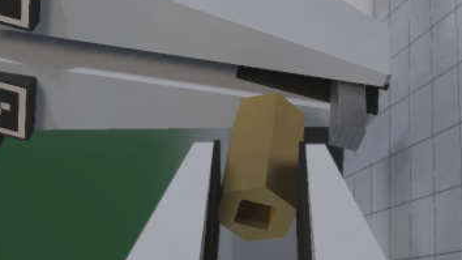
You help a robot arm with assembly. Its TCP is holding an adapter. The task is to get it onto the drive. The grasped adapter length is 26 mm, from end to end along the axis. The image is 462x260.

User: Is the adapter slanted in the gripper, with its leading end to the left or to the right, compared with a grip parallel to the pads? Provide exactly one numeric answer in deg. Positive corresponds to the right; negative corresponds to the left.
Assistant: 5

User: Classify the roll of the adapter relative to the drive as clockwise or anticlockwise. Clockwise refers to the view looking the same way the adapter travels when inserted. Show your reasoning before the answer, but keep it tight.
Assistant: Across its leading end, its midline runs from (237, 111) to (300, 126)
Matched to the drive, that would run from (237, 110) to (300, 127)
So it's rolled about 2° anticlockwise
Answer: Anticlockwise

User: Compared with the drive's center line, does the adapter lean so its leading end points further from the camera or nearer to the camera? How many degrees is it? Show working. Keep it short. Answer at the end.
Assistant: If it were straight, the adapter would be seen about 43° from end-on
It's seen about 43° from end-on
Its rear end leans 43 - 43 = 0°
Answer: 0°

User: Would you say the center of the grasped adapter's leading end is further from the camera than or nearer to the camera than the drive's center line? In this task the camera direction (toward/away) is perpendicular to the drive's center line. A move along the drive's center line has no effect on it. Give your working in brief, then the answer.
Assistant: Leading end at (268, 118), drive at (347, 137)
Gap along the axis ≈ 0.2 mm
Pushed straight on, it lands at (268, 118)
Its miss has a component of 13.0 px nearer to the camera
Scale that way ≈ 3.51 px/mm
Offset = 13.0 / 3.51 = 3.7 mm
Answer: Nearer
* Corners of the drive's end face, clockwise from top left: (337, 123), (366, 131), (356, 151), (327, 144)
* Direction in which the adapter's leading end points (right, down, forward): [0.10, -0.60, 0.79]
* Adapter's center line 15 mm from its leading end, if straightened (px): (261, 172)
